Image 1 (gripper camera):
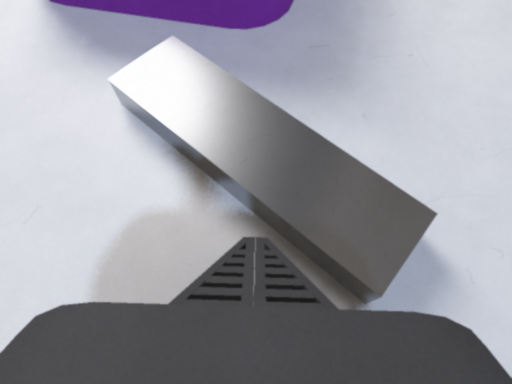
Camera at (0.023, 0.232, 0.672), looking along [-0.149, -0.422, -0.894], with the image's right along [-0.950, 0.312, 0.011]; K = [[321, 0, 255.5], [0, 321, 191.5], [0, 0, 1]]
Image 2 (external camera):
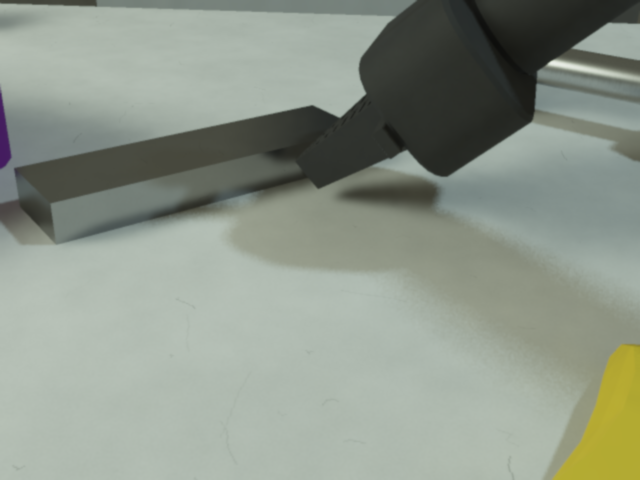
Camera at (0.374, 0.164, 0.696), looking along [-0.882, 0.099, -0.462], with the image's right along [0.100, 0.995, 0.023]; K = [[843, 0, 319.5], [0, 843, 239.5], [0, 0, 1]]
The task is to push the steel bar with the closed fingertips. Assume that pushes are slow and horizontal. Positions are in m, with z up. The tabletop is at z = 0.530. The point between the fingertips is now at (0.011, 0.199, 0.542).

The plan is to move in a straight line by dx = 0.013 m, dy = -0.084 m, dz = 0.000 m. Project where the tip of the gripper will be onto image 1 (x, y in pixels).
(181, 110)

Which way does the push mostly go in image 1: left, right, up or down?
up

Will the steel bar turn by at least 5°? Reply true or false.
true
